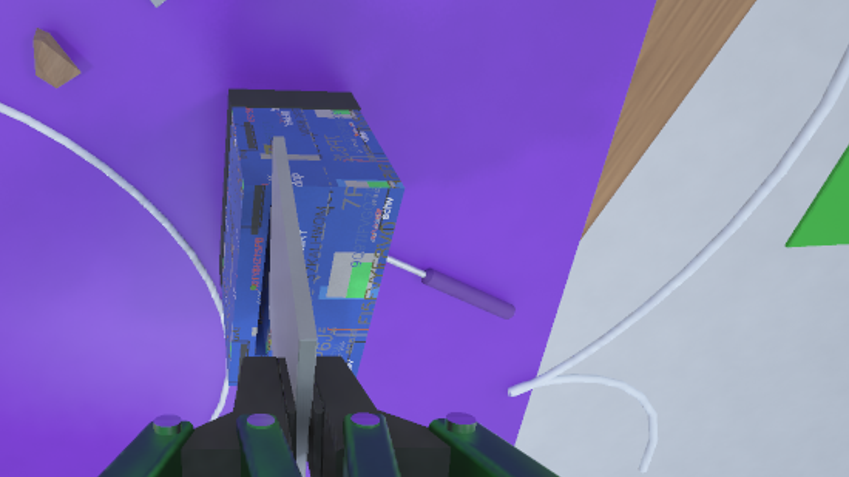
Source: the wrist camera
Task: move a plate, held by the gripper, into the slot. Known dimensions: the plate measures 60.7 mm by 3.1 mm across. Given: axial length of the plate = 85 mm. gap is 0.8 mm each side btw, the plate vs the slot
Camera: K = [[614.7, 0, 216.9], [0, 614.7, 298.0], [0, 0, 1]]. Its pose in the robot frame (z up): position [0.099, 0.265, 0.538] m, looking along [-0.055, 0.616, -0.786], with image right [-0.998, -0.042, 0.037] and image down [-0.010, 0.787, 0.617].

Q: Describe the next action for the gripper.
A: Tilt the plate's back end 3 degrees right, pivoting on its leading end. Turn it 4 degrees clockwise, as seen from its back end. Shift the plate 5.5 mm left and 22.2 mm away from the camera. Then guide it straight in.
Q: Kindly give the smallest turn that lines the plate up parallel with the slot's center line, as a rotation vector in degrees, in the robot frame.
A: [0, -3, 0]
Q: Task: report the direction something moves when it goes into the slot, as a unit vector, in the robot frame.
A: [0.00, 0.00, -1.00]
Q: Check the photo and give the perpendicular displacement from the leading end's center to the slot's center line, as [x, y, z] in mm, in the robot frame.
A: [-0.1, 22.9, 0.0]
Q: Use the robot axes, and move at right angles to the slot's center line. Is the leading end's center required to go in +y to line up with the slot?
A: Yes
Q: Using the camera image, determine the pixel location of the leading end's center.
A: [275, 230]
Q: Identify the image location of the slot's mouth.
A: [268, 287]
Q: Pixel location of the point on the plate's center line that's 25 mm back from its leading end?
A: [280, 278]
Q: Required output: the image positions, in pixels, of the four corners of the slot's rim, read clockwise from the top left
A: [270, 204], [285, 204], [266, 355], [254, 355]
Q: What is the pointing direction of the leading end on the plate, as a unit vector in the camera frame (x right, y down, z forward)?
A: [0.02, -0.61, 0.79]
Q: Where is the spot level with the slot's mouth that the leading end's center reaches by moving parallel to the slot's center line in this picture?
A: [275, 228]
